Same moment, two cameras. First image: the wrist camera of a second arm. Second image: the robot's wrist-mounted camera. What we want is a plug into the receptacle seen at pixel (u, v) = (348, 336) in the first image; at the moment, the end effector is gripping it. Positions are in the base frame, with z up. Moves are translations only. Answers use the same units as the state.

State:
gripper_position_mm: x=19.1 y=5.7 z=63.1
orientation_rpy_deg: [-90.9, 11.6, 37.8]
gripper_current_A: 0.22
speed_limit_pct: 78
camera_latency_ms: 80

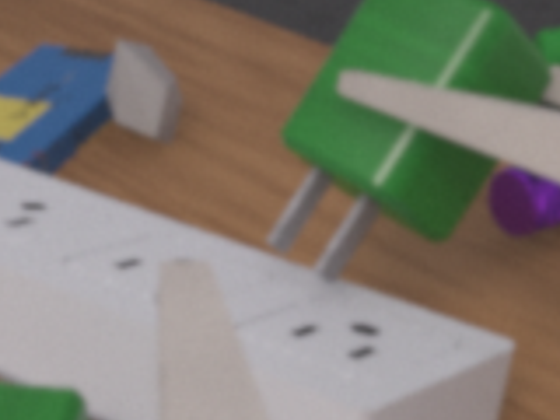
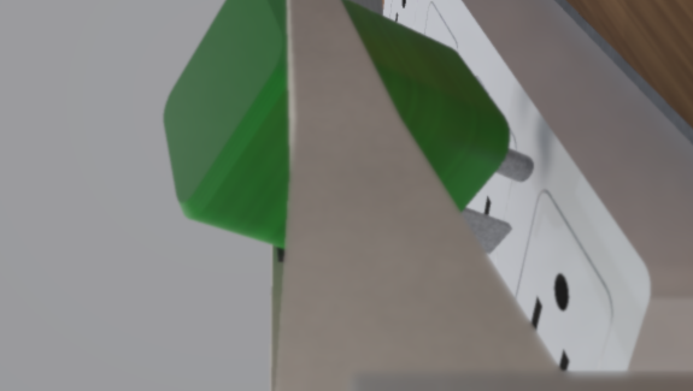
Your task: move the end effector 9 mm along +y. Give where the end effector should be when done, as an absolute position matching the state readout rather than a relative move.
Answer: x=19.1 y=14.7 z=63.1
